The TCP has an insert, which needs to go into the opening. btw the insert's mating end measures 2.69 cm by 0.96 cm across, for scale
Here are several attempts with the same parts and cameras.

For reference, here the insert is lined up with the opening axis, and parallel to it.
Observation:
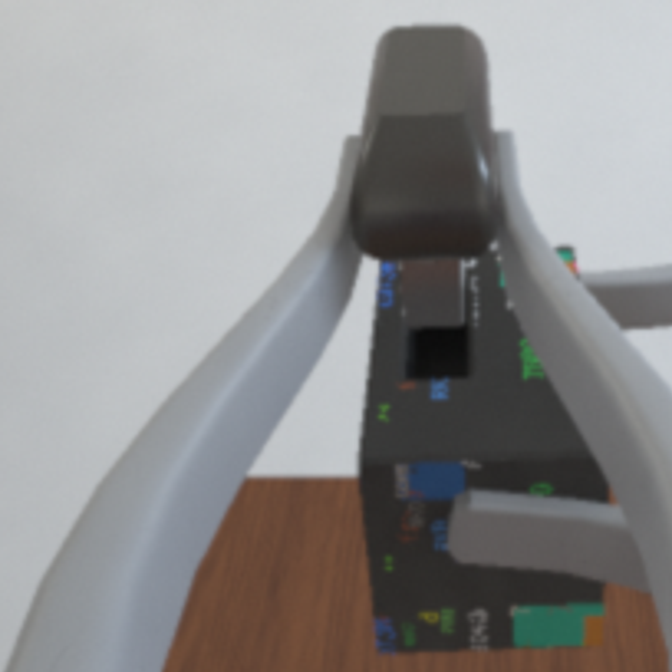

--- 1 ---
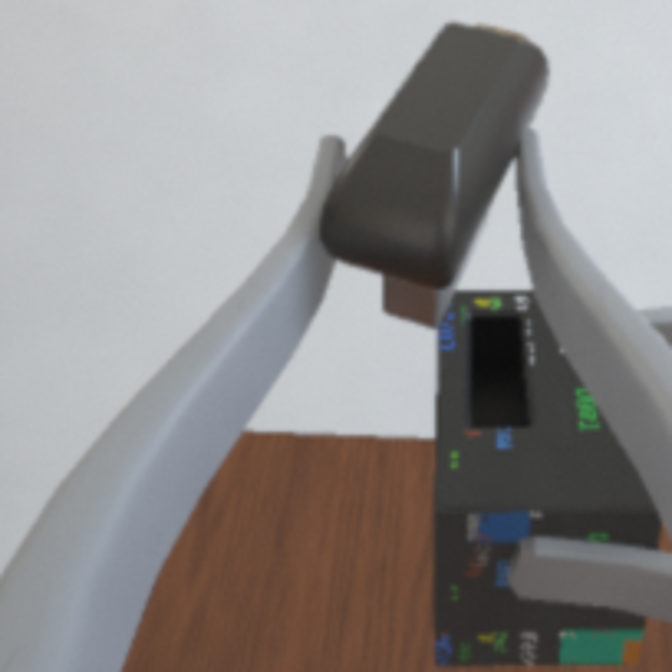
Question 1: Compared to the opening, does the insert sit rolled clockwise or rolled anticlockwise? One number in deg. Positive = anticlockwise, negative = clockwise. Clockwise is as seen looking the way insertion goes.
-19

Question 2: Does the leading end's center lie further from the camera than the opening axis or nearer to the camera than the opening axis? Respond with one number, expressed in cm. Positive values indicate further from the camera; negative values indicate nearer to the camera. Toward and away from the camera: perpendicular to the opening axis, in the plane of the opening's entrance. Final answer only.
-0.2

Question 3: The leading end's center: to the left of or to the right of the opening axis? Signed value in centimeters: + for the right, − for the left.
-1.1
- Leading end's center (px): [437, 268]
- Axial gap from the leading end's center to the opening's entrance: 2.4 cm

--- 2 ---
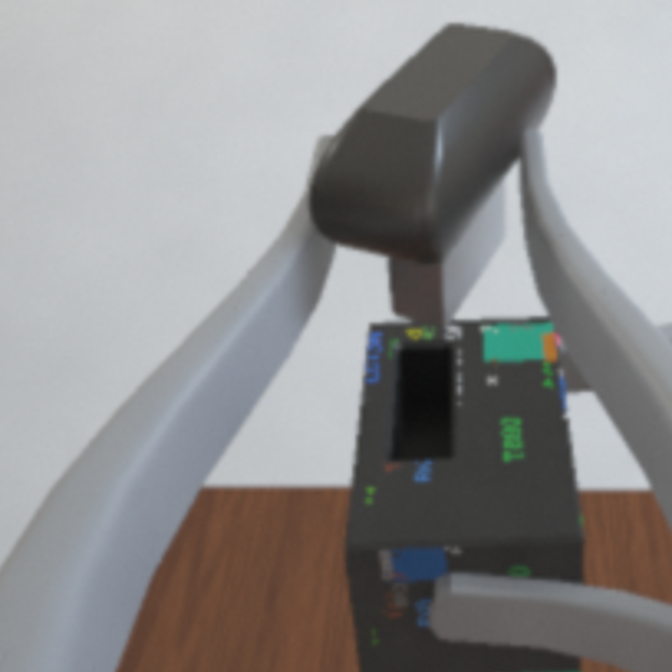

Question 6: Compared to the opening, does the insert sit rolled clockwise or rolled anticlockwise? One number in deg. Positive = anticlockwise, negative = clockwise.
-24

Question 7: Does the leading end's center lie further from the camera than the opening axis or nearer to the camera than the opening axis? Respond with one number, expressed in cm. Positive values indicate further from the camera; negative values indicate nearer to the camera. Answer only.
0.1

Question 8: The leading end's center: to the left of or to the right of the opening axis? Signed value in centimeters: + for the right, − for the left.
0.6
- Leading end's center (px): [452, 275]
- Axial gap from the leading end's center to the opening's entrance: 2.6 cm

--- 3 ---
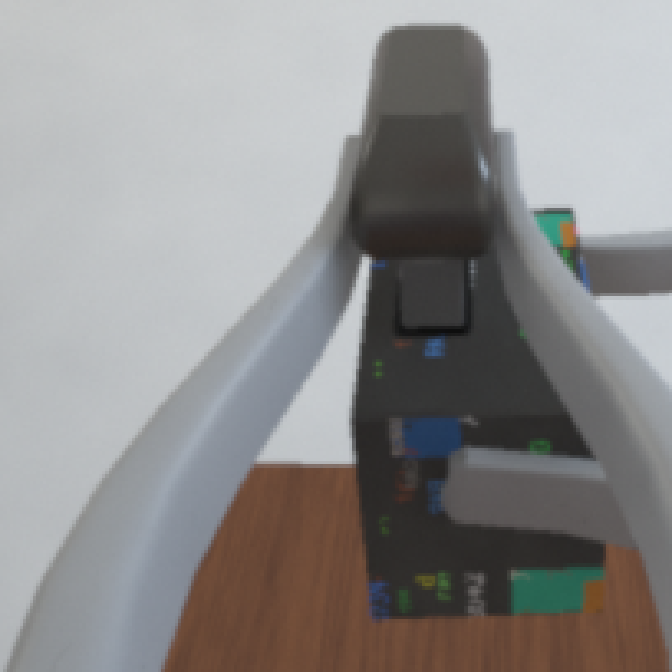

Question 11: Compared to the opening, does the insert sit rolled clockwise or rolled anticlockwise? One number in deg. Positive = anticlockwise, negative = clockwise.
0

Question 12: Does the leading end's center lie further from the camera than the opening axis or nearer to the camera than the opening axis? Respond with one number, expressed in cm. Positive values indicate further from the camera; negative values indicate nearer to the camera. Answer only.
0.0

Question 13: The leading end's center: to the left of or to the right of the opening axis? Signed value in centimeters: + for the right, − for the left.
0.0
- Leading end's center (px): [434, 276]
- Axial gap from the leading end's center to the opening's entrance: 0.0 cm

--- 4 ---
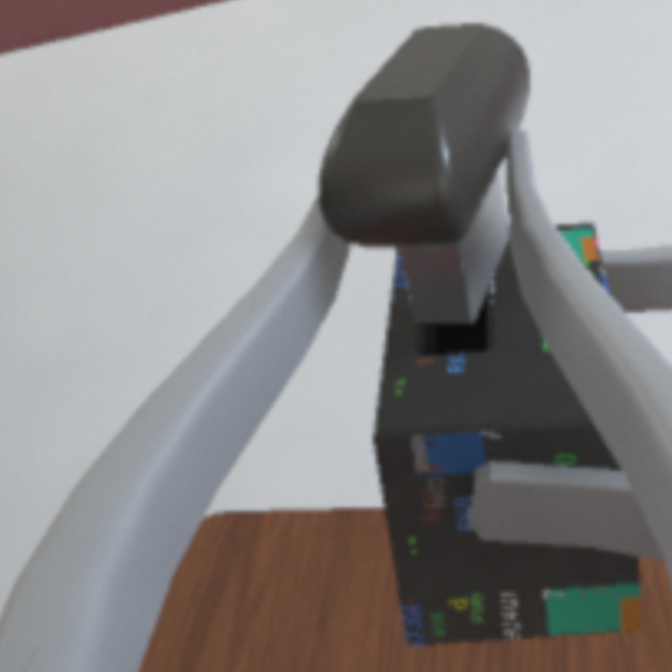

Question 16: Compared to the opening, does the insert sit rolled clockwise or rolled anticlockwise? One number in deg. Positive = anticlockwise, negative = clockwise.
-14

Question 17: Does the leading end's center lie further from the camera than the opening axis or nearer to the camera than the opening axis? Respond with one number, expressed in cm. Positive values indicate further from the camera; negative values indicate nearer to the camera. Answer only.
0.0

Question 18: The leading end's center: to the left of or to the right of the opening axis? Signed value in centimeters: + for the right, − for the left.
0.2
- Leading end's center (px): [465, 278]
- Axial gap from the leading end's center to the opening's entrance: 0.4 cm

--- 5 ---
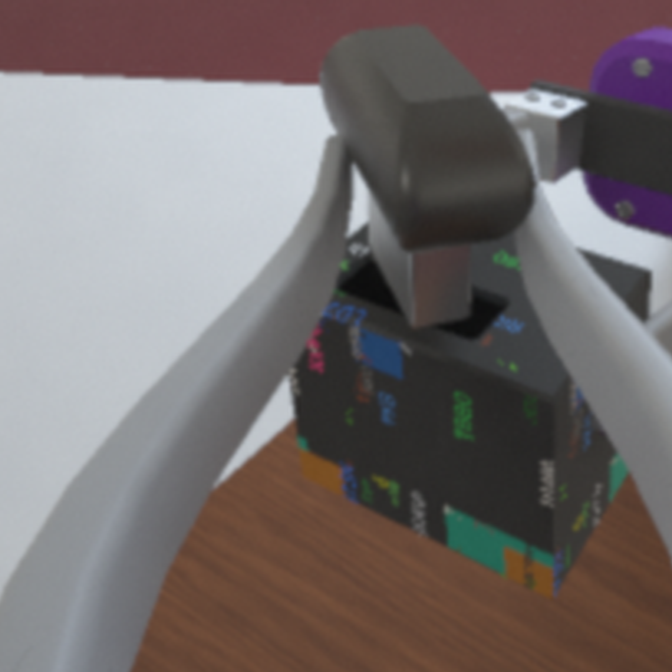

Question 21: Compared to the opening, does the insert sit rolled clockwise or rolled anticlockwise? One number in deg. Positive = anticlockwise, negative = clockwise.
-39

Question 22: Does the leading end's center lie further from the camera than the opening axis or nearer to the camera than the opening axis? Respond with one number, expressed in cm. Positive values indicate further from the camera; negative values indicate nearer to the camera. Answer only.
0.0

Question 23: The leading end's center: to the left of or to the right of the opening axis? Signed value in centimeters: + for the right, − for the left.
0.0
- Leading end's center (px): [416, 279]
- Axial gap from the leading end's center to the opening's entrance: 0.3 cm

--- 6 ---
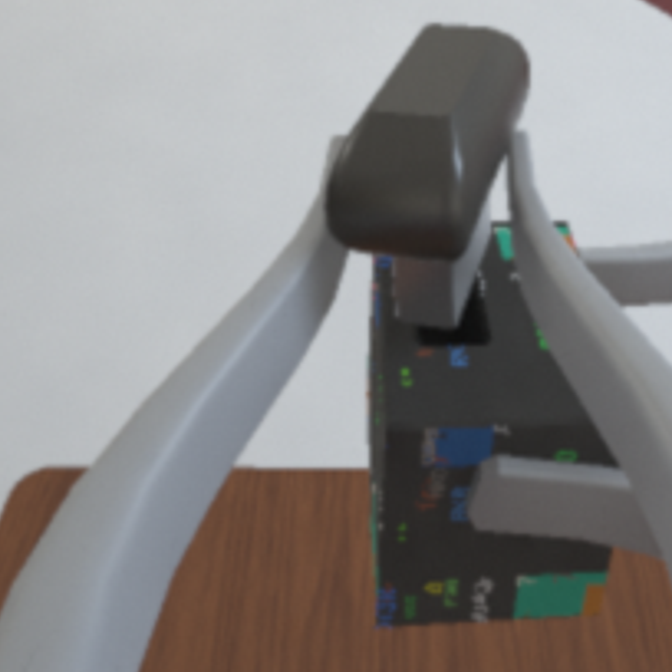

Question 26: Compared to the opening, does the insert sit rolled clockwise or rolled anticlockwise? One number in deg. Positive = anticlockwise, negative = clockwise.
-20

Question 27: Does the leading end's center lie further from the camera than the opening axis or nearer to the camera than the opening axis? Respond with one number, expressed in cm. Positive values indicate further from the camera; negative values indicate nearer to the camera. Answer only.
0.0

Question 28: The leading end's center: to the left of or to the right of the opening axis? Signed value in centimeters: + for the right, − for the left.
0.0
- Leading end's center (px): [446, 276]
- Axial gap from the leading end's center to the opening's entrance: 0.3 cm

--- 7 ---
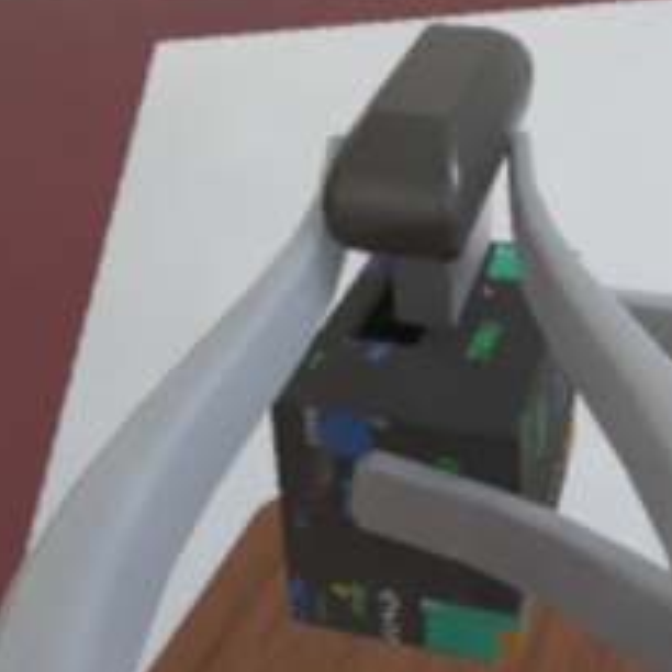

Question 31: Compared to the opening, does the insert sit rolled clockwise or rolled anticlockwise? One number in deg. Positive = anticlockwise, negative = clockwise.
0

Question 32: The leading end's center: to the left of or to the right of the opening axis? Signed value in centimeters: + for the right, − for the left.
0.6
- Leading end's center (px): [447, 276]
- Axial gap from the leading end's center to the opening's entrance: 0.3 cm
